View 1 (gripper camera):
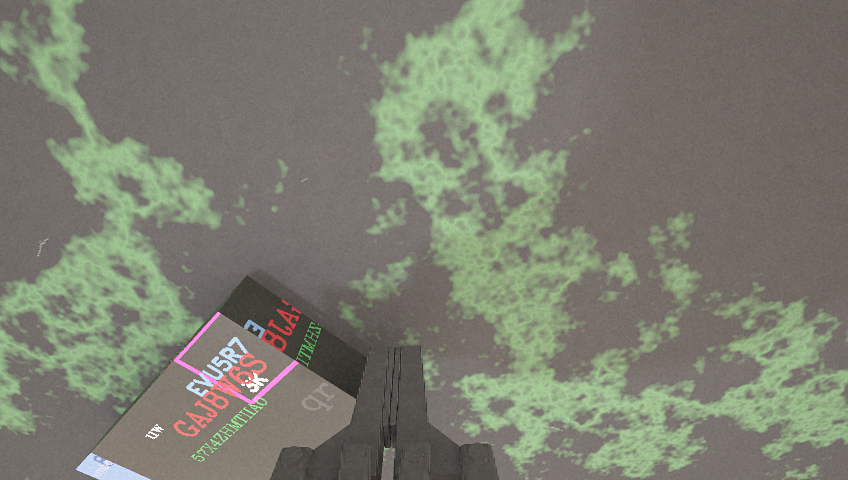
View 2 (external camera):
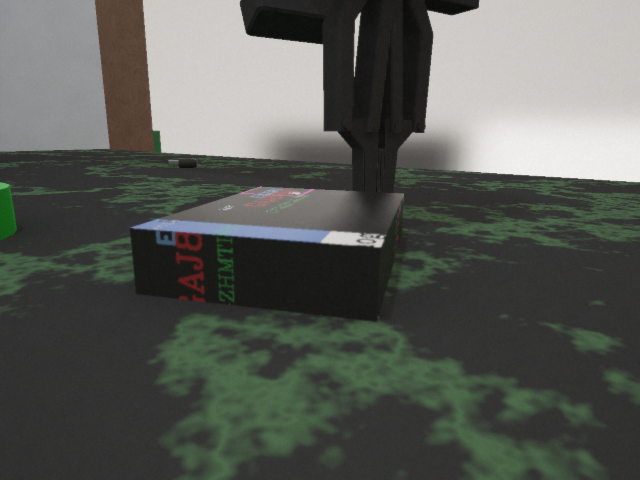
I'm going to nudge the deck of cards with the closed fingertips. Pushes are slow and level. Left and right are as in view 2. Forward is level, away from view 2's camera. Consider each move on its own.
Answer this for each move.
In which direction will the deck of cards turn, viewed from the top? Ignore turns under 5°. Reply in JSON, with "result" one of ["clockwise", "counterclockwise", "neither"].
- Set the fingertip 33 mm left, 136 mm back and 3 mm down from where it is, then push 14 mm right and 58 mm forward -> {"result": "counterclockwise"}
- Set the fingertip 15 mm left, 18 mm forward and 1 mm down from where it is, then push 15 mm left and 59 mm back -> {"result": "neither"}
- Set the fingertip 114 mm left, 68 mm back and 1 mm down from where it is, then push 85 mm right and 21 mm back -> {"result": "counterclockwise"}
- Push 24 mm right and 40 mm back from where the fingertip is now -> {"result": "clockwise"}
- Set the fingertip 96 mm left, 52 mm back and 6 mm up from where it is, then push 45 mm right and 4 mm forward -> {"result": "clockwise"}
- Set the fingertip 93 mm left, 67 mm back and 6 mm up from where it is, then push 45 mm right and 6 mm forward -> {"result": "neither"}
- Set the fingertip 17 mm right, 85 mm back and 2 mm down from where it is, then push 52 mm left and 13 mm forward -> {"result": "clockwise"}
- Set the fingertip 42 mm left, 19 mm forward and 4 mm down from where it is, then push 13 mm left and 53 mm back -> {"result": "counterclockwise"}
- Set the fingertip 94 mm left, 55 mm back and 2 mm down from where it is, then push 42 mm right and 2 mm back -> {"result": "neither"}
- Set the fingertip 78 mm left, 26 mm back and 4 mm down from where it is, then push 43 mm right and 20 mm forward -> {"result": "clockwise"}
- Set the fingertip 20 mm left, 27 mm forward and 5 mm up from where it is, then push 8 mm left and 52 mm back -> {"result": "neither"}
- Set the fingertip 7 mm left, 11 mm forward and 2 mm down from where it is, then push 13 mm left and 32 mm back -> {"result": "neither"}
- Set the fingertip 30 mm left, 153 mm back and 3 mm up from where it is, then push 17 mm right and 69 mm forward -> {"result": "counterclockwise"}
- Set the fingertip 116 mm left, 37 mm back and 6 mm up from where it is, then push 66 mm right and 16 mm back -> {"result": "neither"}
